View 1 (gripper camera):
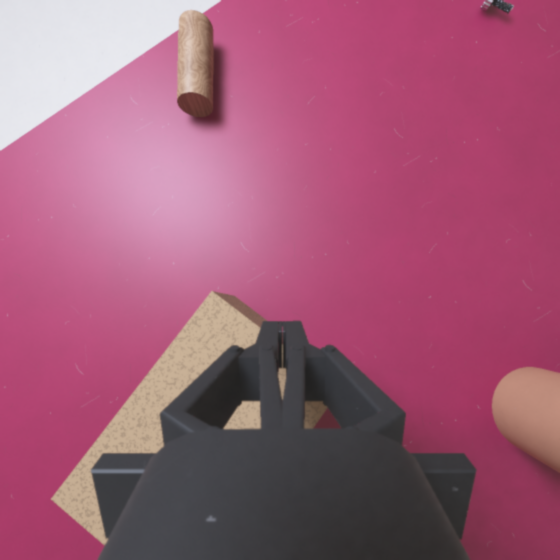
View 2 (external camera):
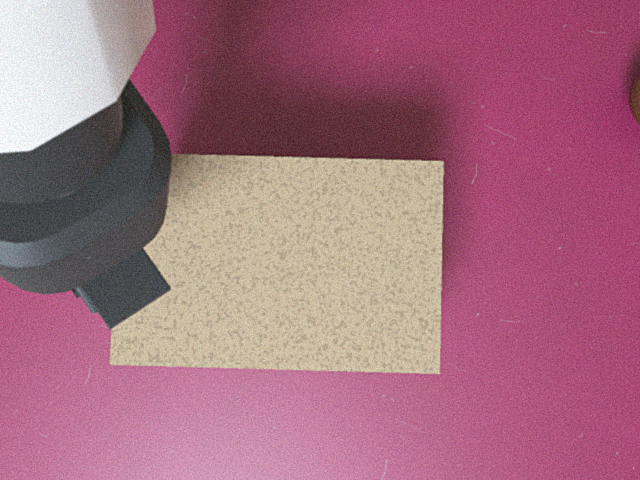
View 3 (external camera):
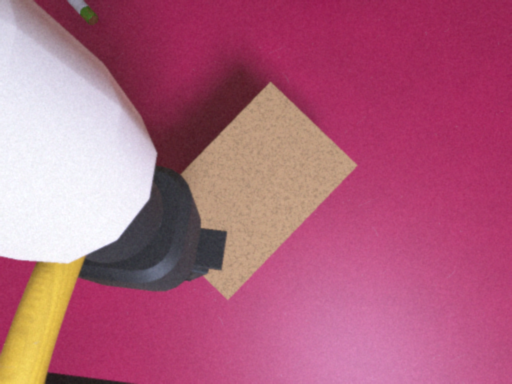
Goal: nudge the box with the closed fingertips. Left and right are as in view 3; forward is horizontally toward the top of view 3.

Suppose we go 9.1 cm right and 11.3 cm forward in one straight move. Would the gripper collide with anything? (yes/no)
no
